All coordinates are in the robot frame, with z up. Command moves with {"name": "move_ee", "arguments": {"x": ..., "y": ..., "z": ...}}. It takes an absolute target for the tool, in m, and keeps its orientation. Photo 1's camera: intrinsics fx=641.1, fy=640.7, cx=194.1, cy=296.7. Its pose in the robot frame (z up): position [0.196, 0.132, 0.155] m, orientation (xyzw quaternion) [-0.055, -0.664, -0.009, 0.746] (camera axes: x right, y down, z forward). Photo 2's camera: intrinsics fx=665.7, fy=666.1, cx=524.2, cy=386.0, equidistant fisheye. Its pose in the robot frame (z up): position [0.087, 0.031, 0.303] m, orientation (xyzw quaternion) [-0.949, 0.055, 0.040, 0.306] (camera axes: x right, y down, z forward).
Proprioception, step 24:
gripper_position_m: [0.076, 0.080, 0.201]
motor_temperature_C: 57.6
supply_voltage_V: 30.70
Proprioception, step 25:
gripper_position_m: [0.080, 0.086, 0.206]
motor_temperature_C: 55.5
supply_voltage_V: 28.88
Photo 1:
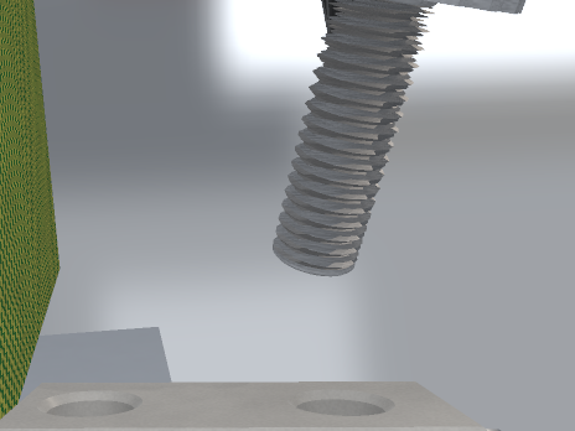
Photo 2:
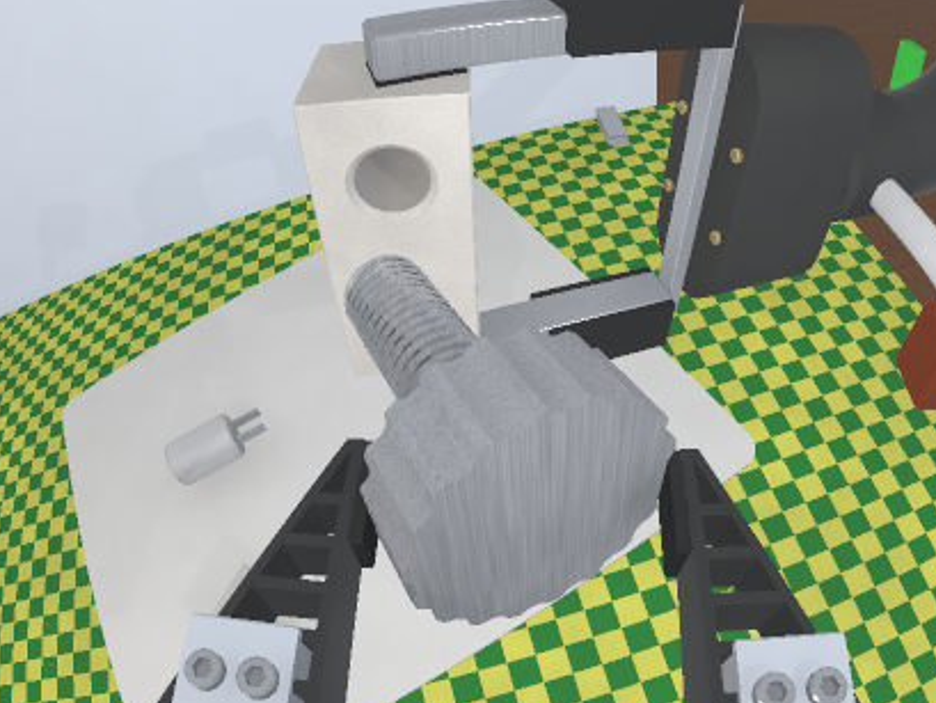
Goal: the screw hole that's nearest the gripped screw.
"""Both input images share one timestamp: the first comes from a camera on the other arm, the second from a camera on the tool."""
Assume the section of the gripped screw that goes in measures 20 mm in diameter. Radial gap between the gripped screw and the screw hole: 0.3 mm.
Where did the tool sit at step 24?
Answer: [0.076, 0.080, 0.201]
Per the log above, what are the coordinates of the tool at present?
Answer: [0.080, 0.086, 0.206]
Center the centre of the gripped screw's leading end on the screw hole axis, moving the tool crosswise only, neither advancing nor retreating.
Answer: {"name": "move_ee", "arguments": {"x": 0.081, "y": 0.086, "z": 0.213}}
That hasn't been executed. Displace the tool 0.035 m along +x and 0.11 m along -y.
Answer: {"name": "move_ee", "arguments": {"x": 0.115, "y": -0.024, "z": 0.206}}
